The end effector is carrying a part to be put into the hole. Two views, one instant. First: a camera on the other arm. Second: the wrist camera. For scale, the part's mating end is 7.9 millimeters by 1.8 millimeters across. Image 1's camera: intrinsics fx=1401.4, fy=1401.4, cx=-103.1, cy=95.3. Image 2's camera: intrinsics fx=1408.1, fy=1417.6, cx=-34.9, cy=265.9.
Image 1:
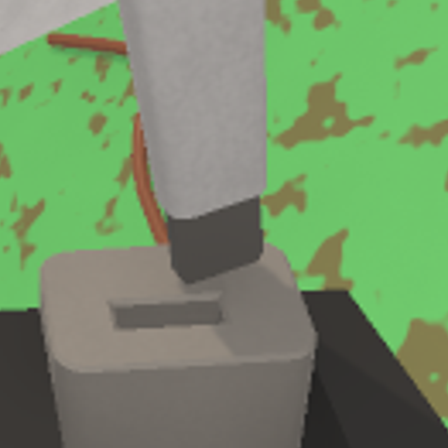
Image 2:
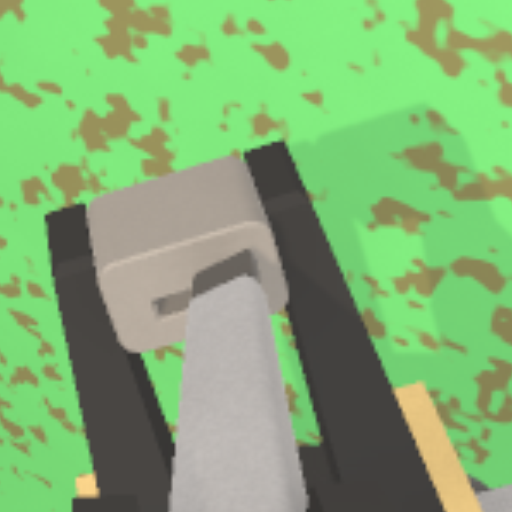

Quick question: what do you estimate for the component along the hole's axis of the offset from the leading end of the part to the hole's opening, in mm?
0.6 mm
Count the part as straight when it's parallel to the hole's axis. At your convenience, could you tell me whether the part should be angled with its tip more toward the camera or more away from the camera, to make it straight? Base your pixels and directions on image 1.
Away
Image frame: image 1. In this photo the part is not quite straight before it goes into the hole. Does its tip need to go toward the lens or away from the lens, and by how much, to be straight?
Away from the lens, 3°
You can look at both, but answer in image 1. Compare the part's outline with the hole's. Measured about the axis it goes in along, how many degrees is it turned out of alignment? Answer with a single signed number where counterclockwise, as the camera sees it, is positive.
+15 degrees
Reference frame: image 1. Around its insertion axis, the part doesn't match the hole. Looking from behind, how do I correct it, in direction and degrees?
Clockwise by 15°
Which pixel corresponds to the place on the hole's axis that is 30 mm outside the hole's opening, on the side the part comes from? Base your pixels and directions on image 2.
(236, 465)
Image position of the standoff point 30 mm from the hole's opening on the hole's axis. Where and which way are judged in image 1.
(189, 13)
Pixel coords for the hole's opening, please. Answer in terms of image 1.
(168, 311)
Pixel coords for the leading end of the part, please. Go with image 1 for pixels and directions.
(218, 268)
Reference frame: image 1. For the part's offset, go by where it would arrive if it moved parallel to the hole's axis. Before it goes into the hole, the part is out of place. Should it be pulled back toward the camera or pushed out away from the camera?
Pulled back
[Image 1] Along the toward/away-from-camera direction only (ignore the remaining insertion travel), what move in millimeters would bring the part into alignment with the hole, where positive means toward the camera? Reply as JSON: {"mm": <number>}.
{"mm": 5.3}
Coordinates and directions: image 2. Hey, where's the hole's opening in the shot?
(192, 300)
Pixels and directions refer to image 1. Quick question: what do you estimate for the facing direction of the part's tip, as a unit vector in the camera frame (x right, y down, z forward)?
[0.19, 0.84, 0.50]
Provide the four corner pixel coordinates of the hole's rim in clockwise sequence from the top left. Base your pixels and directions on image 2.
(154, 302), (224, 281), (230, 299), (160, 319)
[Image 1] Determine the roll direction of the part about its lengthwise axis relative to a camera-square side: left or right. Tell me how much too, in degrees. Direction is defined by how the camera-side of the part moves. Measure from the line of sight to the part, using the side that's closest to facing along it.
right, 23 deg
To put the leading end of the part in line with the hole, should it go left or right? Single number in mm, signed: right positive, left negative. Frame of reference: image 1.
-3.9
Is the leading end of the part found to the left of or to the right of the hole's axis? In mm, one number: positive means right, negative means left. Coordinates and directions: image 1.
3.9
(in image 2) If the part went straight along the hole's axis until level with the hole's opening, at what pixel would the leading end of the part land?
(224, 262)
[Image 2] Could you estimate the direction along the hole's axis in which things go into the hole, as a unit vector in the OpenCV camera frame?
[-0.02, -0.57, 0.82]
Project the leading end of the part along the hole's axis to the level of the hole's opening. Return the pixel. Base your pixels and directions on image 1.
(218, 273)
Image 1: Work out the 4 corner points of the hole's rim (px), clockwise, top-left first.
(113, 302), (218, 295), (225, 319), (118, 326)
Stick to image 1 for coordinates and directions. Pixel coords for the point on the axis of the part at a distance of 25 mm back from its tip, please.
(193, 19)
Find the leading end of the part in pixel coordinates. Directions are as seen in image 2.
(224, 265)
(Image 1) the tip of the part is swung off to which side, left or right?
right
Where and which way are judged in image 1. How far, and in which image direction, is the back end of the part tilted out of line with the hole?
8° to the left
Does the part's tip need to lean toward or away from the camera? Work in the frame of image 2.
It needs to lean toward the camera.
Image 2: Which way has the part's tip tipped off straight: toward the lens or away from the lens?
Away from the lens, by 5°.
